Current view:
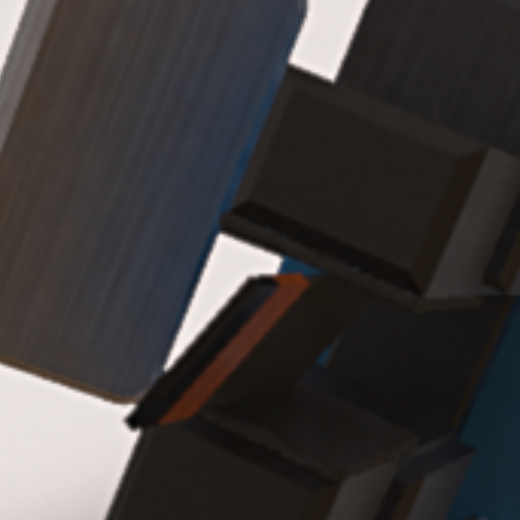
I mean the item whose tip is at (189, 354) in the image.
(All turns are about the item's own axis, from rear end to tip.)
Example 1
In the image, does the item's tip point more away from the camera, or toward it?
toward
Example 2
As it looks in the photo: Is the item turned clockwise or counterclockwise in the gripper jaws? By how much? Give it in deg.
19.6° clockwise
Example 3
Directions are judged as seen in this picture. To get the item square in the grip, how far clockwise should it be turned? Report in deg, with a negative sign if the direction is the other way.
-19.6
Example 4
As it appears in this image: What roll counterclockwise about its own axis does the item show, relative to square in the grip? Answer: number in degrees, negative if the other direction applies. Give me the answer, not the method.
-19.6
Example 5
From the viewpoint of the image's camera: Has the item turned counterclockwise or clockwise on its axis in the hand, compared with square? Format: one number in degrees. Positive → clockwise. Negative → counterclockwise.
19.6
